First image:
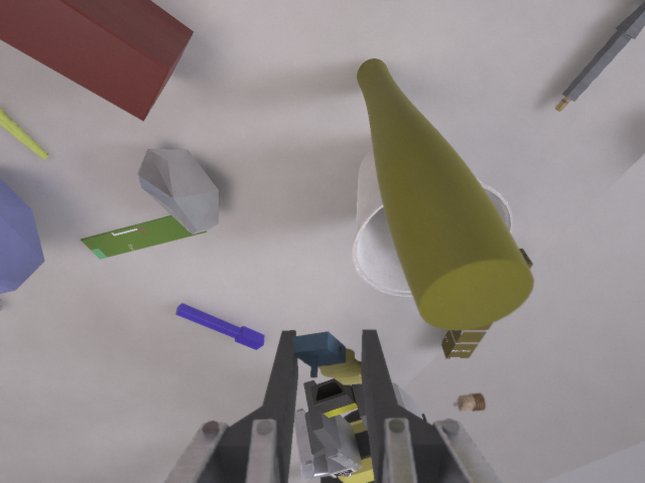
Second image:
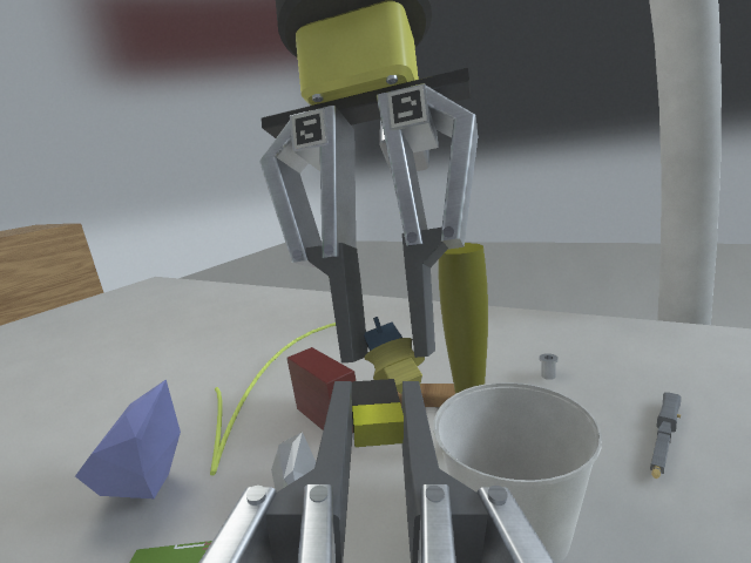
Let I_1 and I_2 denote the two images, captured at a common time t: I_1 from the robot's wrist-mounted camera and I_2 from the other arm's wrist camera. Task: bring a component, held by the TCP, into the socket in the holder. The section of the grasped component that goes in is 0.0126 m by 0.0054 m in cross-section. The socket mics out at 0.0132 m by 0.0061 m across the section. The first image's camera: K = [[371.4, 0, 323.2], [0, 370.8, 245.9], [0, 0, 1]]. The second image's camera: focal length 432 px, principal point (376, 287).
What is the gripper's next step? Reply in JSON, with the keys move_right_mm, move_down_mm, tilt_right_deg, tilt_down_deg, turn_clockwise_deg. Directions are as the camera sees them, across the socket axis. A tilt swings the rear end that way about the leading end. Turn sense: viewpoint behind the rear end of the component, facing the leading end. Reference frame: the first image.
{"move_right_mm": -14.1, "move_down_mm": 3.8, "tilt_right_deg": 8, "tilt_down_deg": 0, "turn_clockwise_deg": -16}
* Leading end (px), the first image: (356, 378)
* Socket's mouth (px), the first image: (328, 390)
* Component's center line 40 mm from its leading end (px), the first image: (316, 347)
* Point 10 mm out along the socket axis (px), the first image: (321, 384)
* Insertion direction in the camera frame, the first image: [0.31, 0.57, 0.76]
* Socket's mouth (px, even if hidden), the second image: (372, 389)
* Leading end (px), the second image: (409, 385)
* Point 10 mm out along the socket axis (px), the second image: (369, 374)
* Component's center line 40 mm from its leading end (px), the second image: (382, 338)
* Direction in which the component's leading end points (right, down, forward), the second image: [0.25, 0.35, -0.90]
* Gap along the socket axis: 1.6 mm
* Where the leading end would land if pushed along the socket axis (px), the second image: (410, 388)
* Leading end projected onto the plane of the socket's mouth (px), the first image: (356, 379)

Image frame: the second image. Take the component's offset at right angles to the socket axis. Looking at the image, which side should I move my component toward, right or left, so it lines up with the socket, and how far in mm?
Left, 14.2 mm

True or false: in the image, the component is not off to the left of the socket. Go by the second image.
True
